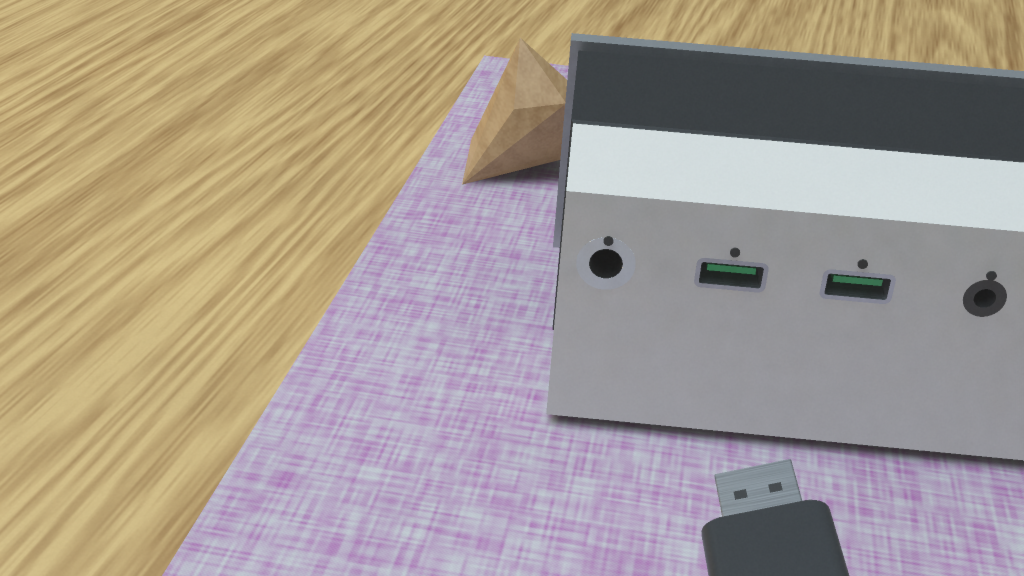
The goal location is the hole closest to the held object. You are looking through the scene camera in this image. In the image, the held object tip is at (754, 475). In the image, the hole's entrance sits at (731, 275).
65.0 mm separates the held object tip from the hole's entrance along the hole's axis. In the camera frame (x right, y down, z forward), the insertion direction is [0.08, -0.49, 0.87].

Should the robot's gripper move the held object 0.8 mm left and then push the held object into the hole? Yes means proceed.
No. That move goes the wrong way. Tilt the held object's tail end 4 degrees left and 5 degrees towards the camera, pivoting on its tip. Twist it 19 degrees clockwise, as seen from its tail end. Move the held object 0.8 mm right. Then guide it straight in.
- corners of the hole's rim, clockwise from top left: (701, 261), (764, 267), (760, 288), (698, 282)
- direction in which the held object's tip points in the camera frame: [0.00, -0.56, 0.83]
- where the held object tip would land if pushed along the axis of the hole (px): (727, 274)
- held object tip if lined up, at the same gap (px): (759, 477)
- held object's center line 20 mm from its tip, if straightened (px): (766, 562)
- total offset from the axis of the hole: 0.8 mm
